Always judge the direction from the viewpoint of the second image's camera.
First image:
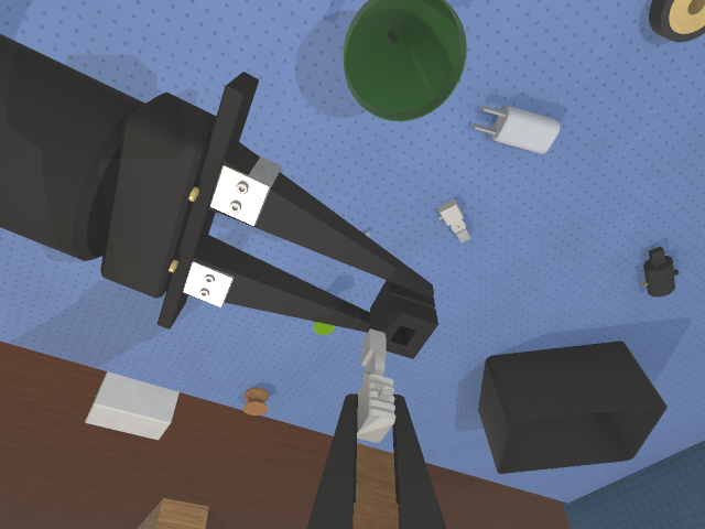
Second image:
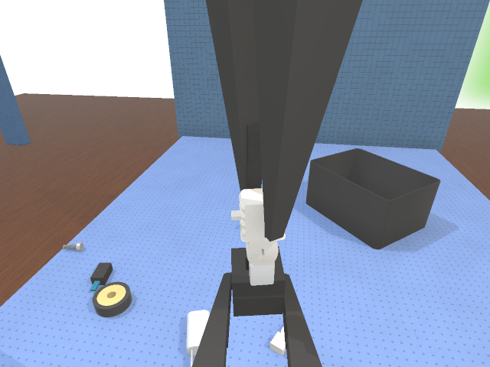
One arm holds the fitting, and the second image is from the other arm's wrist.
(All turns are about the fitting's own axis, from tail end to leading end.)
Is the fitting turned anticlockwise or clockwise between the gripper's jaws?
Clockwise
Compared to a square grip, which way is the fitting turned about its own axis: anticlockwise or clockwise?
Clockwise
